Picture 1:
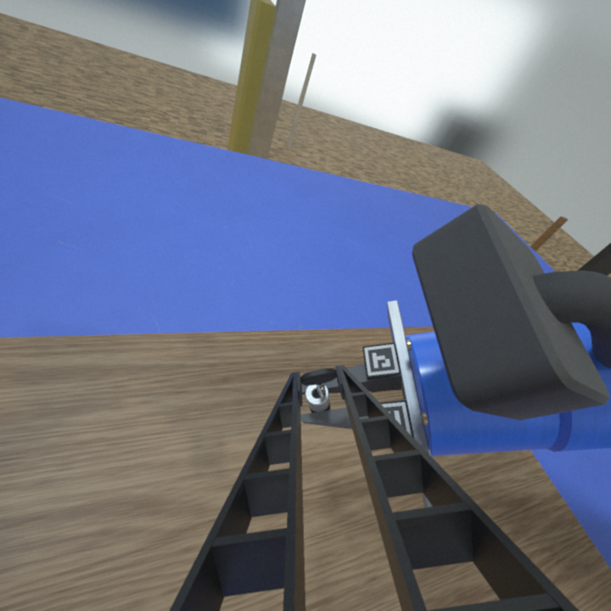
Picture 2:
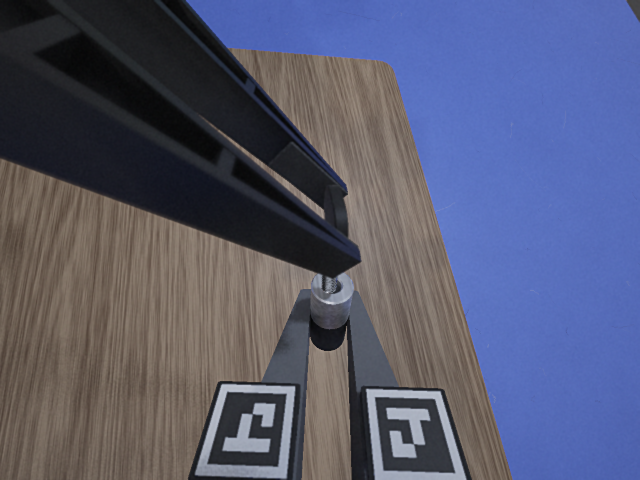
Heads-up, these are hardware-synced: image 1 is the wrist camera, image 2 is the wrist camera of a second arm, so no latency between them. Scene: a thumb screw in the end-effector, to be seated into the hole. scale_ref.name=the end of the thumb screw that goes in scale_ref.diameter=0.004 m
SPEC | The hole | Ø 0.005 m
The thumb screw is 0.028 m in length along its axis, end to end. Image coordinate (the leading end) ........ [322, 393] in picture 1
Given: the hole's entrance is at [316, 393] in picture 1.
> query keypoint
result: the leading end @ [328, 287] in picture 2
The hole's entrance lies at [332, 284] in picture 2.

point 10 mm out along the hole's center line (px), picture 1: [315, 386]
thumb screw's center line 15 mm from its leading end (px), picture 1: [320, 383]
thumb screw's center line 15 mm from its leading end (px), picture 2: [332, 246]
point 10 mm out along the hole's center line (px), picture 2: [335, 260]
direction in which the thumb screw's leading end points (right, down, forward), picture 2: [-0.04, 0.72, 0.69]
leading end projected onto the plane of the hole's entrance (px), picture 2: [328, 293]
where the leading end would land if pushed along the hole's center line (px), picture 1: [322, 395]
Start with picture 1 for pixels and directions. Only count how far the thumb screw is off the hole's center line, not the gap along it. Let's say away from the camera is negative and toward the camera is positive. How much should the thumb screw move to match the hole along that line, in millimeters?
-2 mm
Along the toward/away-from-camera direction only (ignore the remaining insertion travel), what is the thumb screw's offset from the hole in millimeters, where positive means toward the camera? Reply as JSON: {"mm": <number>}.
{"mm": 2}
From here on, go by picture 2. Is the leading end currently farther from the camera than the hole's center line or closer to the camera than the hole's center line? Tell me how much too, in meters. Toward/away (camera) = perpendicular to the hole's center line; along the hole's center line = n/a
0.003 m closer
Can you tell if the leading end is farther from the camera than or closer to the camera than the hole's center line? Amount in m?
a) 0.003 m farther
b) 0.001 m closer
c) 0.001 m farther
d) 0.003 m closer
d
